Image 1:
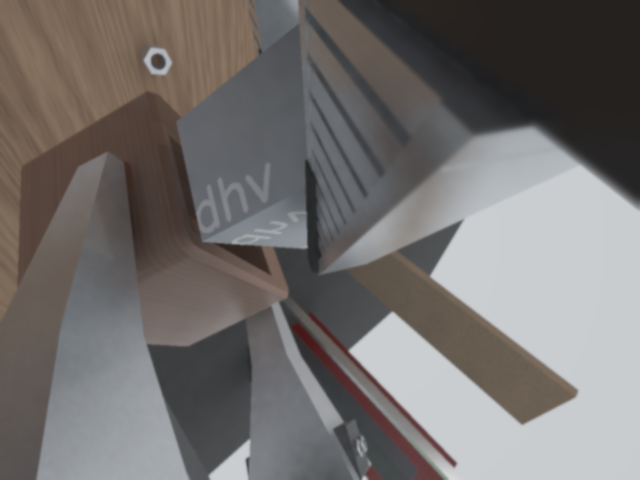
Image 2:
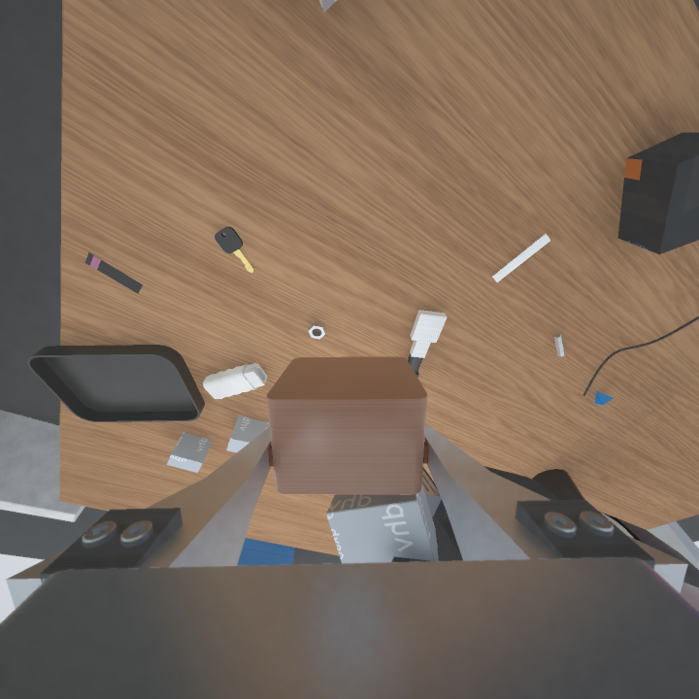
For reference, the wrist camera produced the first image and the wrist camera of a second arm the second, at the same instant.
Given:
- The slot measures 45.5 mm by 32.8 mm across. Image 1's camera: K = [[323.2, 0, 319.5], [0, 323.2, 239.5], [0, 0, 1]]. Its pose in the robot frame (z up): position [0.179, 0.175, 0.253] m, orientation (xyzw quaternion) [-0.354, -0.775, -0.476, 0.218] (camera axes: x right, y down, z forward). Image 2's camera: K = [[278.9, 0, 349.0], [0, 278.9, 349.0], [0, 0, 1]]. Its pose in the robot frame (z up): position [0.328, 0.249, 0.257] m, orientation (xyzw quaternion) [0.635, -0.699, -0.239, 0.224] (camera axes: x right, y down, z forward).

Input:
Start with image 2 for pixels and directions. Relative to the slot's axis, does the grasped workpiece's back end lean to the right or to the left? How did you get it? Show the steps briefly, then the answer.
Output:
Leading end at [374, 486]
30 mm back along its center line: [390, 540]
If it were straight, that would be at [373, 533]
The difference has a component of 16.3 px to the right
At about 1.9 px/mm, that's 16.3 / 1.9 = 8.6 mm
Its back end leans asin(8.6 / 30) = 17° that way, so its leading end points to the left
Answer: Right

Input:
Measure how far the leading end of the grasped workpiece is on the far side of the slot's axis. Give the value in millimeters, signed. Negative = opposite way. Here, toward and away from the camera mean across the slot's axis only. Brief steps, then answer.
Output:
Image 2: leading end at [374, 486], slot at [361, 463]
Image 1: leading end at [250, 196], slot at [226, 214]
Let g be the gap along the axis, d the offset away from image 2's camera, and s the offset to the right in image 2
s ≈ 6.7 mm
In image 2 it looks 10.8 mm out along the axis: 0.79 g - 0.61 d + 0.02 s = 10.8
In image 1 it looks 8.5 mm out along the axis: 0.95 g + 0.18 d - 0.26 s = 8.5
Solving: g = 11.3 mm, d = -2.8 mm
Answer: -2.8

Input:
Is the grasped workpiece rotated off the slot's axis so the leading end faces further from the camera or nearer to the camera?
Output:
Further

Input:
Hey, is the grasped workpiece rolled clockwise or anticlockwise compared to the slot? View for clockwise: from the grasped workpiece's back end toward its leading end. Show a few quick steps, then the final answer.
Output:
Across its leading end, its midline runs from [335, 492] to [415, 480]
Matched to the slot, that would run from [334, 497] to [415, 476]
So it's rolled about 10° anticlockwise
Answer: Anticlockwise

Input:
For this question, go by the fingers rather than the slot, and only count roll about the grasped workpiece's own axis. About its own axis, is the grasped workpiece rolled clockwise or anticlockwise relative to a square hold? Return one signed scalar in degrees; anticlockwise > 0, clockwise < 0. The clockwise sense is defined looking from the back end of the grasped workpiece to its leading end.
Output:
22
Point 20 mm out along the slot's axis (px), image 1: [281, 185]
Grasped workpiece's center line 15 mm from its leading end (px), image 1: [290, 173]
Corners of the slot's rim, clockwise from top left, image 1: [168, 134], [247, 205], [271, 276], [191, 231]
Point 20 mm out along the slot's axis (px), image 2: [361, 496]
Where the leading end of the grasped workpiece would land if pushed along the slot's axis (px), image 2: [374, 468]
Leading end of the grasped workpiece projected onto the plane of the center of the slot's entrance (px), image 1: [217, 213]

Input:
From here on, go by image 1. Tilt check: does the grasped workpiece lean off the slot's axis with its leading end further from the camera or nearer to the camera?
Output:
Further
